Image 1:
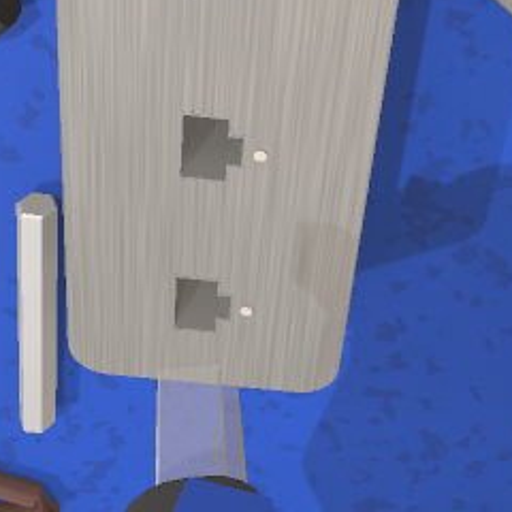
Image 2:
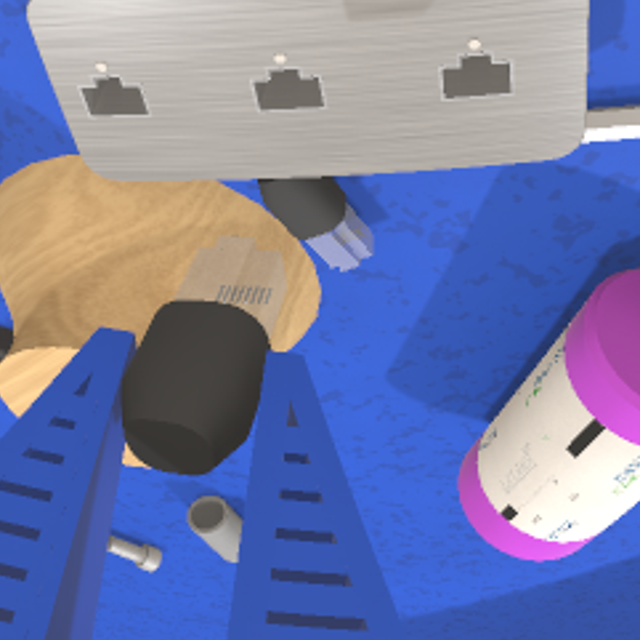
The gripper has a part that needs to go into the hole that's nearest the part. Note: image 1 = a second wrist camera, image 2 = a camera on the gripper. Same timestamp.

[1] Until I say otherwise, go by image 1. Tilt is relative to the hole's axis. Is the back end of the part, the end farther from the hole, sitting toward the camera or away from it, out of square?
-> Toward the camera

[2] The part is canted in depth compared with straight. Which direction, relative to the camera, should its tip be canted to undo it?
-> Toward the camera

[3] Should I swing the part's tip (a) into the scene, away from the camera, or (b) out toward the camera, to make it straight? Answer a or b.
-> b

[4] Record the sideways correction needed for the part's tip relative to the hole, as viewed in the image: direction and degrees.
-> Right, 12°

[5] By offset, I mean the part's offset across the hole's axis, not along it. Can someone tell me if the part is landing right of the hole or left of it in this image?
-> It's landing right of it.

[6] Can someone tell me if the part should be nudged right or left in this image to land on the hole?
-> It should be nudged left.

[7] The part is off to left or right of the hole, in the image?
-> Right
